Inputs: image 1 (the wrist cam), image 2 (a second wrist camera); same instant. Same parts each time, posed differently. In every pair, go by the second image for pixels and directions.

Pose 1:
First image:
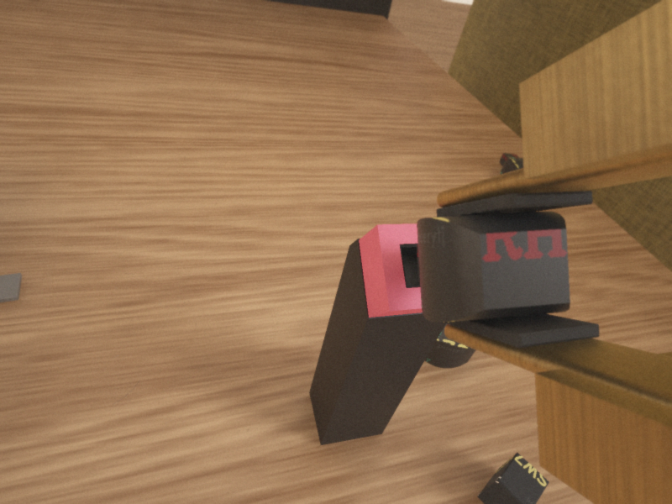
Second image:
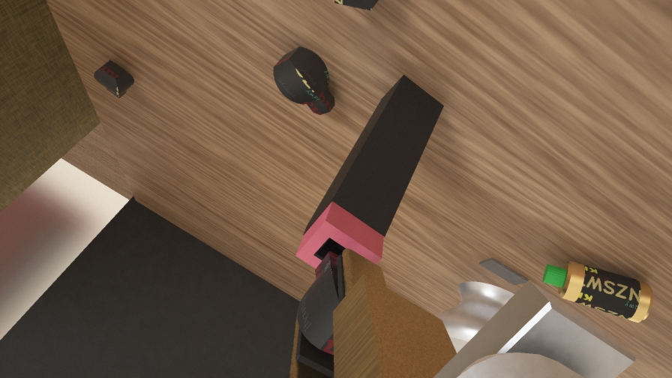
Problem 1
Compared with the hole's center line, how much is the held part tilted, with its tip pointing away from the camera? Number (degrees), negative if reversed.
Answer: 9

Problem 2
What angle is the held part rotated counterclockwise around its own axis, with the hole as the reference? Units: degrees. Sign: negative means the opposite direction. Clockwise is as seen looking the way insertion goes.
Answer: 0

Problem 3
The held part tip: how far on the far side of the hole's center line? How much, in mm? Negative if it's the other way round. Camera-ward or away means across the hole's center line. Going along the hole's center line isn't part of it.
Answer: -0.2
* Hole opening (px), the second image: (337, 257)
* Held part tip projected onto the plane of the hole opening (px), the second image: (336, 256)

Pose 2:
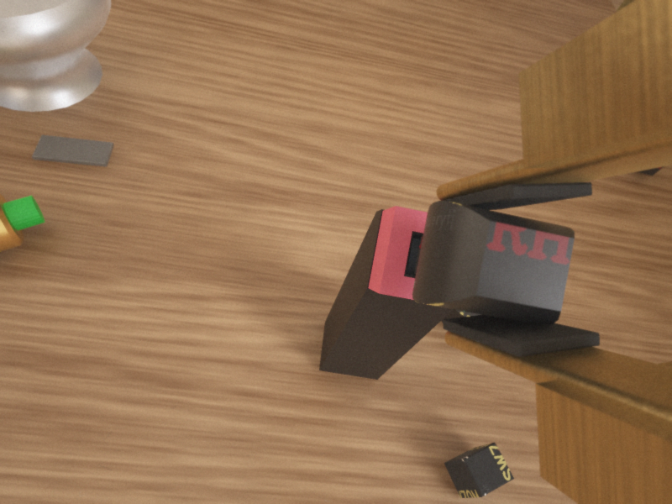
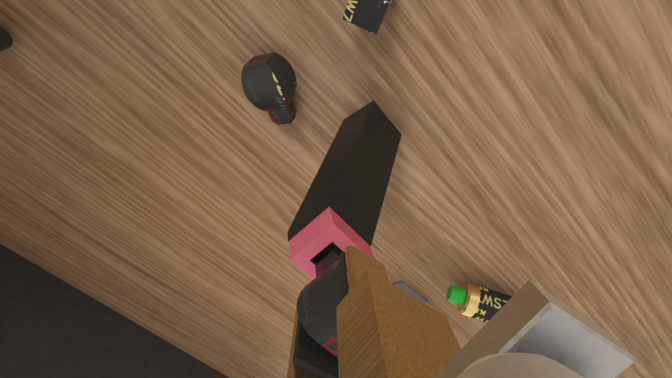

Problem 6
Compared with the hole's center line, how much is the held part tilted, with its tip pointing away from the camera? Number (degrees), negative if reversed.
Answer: 0

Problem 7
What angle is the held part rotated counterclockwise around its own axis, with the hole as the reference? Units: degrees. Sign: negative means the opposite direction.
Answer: 0

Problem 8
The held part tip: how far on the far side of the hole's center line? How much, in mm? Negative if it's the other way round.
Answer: -0.1
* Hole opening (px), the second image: (334, 263)
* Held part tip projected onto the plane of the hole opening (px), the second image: (334, 263)

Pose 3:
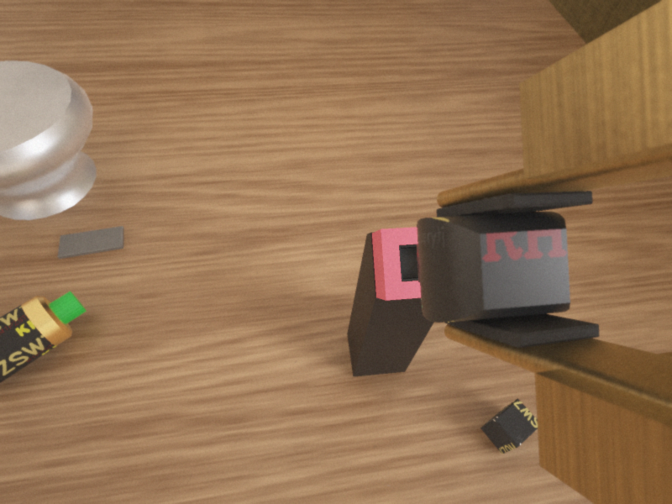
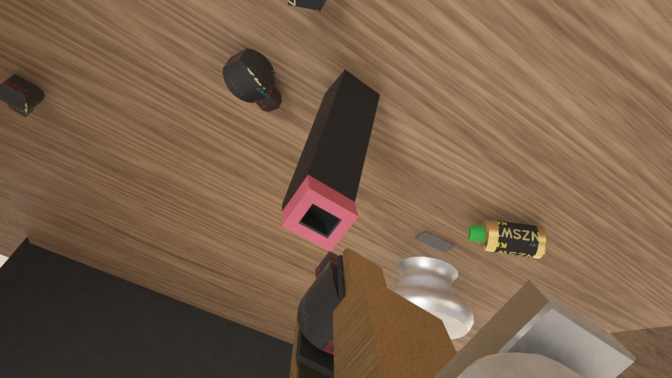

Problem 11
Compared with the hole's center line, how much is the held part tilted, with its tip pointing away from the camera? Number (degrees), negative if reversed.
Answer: 2

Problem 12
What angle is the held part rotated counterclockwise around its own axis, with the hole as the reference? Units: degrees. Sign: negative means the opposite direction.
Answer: 0

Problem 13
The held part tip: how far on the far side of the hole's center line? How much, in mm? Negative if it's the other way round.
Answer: 3.6
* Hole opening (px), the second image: (320, 221)
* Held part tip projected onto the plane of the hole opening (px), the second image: (329, 226)

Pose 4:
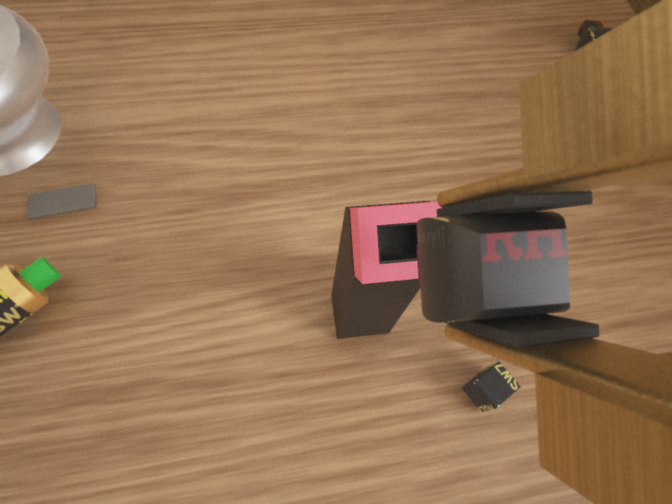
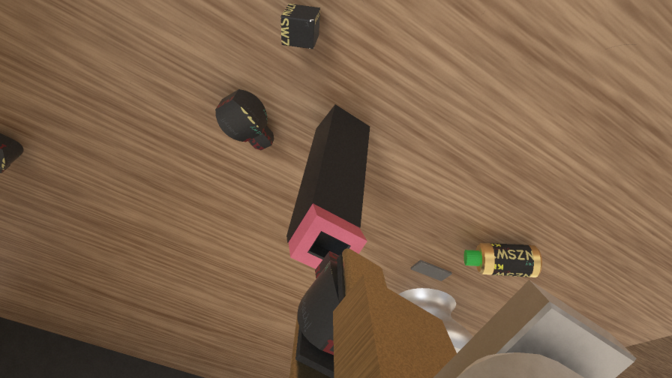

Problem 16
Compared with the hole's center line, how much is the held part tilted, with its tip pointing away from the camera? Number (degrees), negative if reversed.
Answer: -4

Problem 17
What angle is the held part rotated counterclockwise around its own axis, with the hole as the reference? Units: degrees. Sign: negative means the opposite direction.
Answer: -1

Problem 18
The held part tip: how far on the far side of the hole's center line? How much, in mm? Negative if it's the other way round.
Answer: -5.2
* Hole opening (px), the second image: (329, 249)
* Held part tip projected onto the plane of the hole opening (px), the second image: (327, 240)
